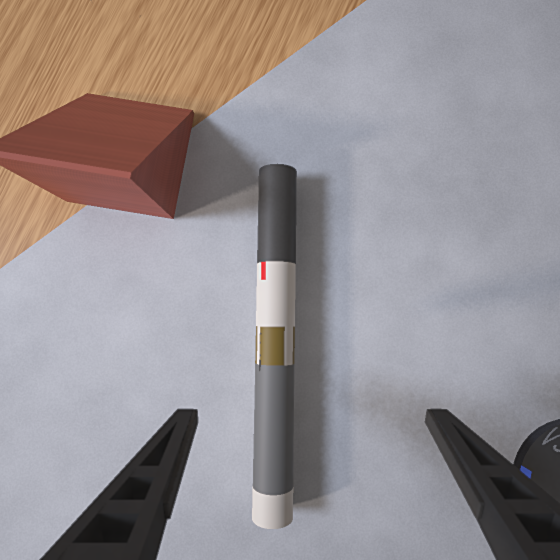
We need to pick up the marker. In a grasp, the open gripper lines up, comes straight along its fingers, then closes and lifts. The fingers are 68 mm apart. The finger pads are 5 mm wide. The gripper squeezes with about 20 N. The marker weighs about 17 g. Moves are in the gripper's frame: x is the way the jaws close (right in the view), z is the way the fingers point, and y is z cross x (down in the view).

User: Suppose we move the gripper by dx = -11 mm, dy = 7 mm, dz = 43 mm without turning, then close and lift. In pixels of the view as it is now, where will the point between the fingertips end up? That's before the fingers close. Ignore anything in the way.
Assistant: (276, 359)

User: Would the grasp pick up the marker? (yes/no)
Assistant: yes

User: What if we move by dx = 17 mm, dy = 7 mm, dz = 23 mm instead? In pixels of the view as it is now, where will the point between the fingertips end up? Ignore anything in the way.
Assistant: (353, 389)

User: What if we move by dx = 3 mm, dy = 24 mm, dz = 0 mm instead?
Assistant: (318, 477)
